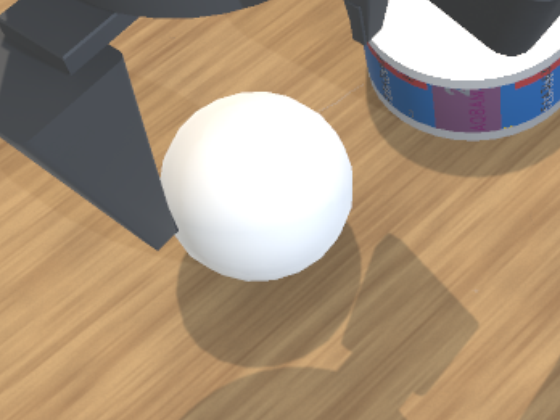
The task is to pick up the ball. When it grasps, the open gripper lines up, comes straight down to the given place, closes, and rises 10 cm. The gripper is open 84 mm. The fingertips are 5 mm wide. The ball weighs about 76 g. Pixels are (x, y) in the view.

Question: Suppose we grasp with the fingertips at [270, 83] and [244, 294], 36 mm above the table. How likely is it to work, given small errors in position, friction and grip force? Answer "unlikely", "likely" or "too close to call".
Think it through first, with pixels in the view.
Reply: Way in: clear.
The fingers overlap it by 27 mm from their tips.
Width at the pads: 60 mm
Once gripped, the pads press on it about 10° from head-on.
Weight: about 76 g
Center of mass: [258, 186], 2 mm horizontally from the middle of where it's gripped
The pads can hold that.
Answer: likely
